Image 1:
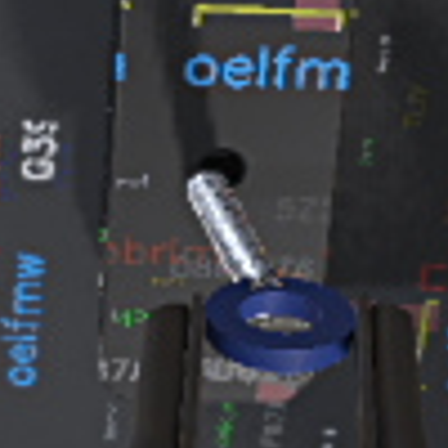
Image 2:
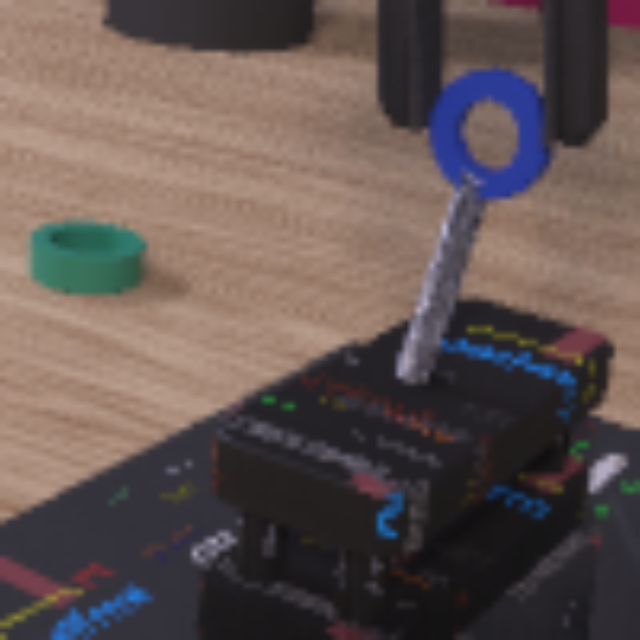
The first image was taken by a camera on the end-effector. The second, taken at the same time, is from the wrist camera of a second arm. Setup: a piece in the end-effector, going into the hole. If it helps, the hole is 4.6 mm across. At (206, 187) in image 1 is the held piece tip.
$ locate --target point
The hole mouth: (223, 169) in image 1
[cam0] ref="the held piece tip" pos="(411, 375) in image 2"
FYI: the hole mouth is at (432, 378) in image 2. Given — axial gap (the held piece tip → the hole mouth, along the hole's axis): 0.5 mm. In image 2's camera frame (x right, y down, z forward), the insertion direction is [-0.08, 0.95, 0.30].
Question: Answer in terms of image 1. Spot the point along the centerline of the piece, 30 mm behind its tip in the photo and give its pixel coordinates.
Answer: (285, 333)
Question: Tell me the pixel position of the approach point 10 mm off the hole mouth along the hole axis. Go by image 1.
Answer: (230, 218)
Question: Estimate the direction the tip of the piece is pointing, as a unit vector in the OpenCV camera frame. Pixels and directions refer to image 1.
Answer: [-0.33, -0.32, 0.89]
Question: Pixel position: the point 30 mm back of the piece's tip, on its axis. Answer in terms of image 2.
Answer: (496, 118)
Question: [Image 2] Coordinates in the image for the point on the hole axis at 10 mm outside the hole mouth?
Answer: (443, 292)
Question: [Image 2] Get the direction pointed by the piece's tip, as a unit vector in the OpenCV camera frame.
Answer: [-0.25, 0.91, 0.34]
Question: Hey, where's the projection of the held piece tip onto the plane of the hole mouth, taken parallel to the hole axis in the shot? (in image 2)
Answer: (411, 379)
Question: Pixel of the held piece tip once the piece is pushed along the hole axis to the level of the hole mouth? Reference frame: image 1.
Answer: (206, 185)
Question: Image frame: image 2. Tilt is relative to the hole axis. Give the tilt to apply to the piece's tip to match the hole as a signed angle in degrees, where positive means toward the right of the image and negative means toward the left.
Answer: +10°
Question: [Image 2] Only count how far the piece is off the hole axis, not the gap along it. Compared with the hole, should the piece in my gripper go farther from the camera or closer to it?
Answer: It should go farther from the camera.
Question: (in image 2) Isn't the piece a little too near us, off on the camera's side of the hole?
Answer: Yes
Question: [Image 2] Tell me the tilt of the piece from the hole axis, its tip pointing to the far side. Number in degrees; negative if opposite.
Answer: 1
